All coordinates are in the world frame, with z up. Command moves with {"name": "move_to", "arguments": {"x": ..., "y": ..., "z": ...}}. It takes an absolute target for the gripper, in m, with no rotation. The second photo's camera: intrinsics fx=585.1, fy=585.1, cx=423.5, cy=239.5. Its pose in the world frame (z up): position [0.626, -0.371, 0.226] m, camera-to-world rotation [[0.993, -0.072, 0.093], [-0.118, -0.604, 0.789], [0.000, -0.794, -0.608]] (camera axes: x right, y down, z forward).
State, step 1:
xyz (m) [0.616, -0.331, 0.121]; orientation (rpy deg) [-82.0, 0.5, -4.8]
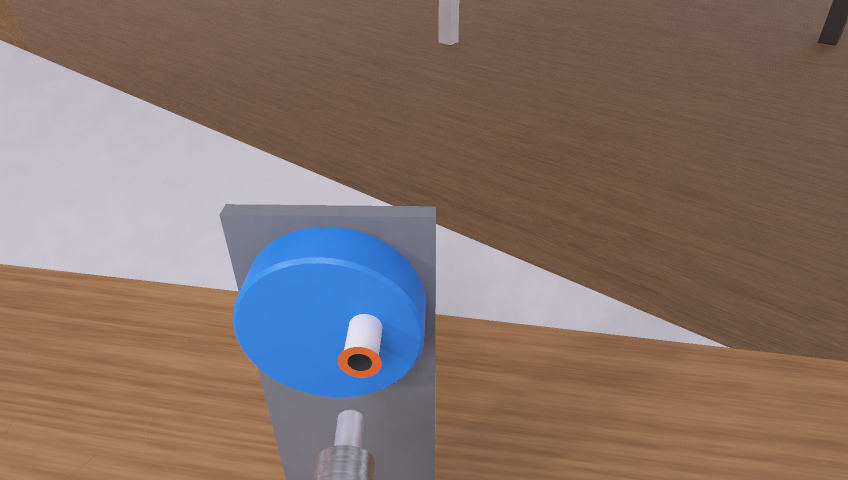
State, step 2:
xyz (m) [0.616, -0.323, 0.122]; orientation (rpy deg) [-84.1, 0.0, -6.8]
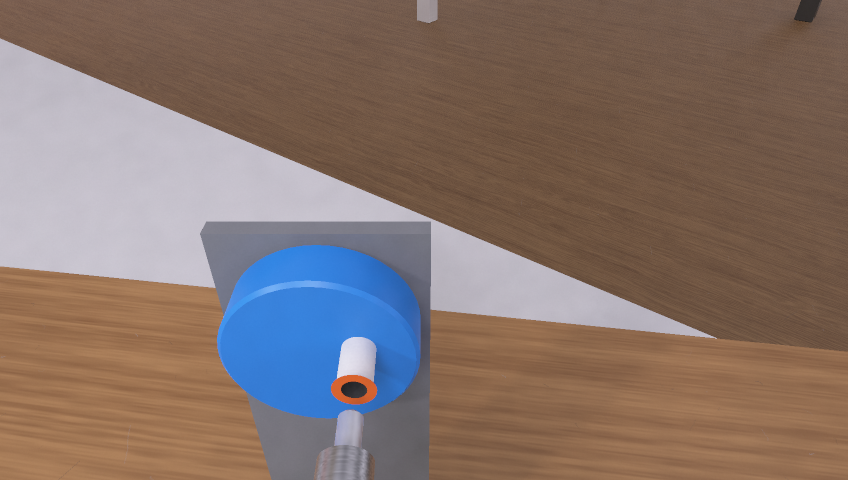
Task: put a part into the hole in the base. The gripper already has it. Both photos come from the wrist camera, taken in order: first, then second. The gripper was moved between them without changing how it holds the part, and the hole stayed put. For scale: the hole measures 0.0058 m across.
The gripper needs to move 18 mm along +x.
{"name": "move_to", "arguments": {"x": 0.634, "y": -0.323, "z": 0.122}}
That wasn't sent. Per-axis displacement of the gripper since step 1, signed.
[0.000, 0.008, 0.001]
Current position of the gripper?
[0.616, -0.323, 0.122]
